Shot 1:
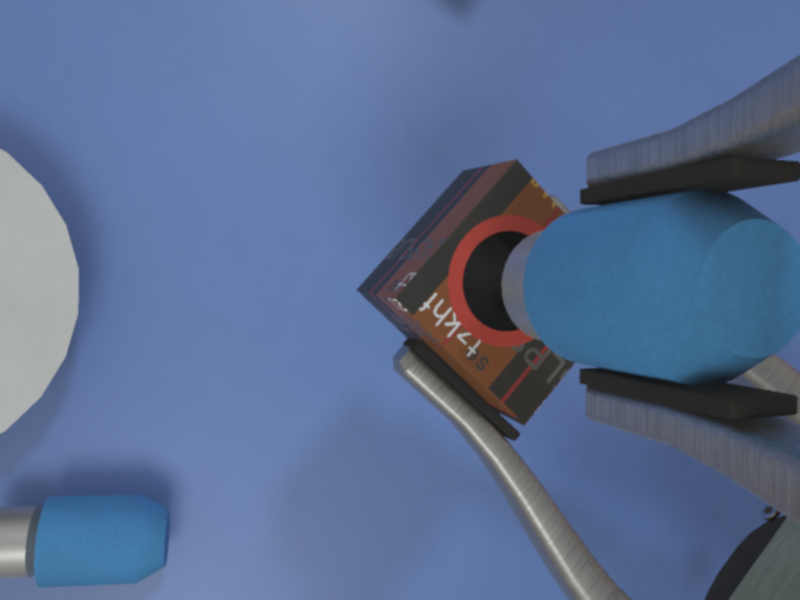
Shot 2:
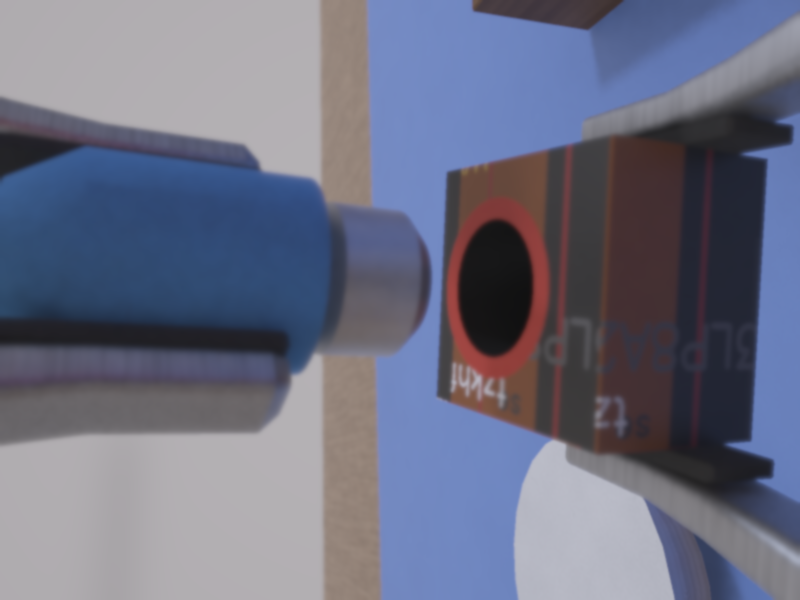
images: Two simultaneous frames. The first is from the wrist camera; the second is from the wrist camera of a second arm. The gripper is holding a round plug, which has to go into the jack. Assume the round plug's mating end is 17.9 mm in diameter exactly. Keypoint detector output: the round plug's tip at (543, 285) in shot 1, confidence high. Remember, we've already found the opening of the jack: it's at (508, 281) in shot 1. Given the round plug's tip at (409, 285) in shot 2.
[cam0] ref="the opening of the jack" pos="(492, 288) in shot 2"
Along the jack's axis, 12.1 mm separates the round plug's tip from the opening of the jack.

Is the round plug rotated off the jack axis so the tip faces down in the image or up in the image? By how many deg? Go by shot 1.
3 deg down

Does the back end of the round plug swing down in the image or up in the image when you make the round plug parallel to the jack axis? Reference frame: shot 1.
Down

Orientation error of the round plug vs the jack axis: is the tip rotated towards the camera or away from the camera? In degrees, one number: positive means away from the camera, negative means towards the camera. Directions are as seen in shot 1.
1

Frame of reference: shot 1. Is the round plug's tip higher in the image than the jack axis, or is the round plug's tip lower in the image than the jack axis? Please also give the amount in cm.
0.0 cm

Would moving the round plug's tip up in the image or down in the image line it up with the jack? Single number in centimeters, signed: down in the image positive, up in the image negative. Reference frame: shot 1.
0.0
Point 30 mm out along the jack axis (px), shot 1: (608, 293)
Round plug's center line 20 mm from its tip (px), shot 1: (617, 286)
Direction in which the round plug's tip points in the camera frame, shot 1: [-0.33, -0.02, 0.95]
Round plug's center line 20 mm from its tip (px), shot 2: (246, 272)
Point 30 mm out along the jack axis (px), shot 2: (267, 279)
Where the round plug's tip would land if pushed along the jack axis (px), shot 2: (492, 288)
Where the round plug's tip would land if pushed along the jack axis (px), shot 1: (508, 281)
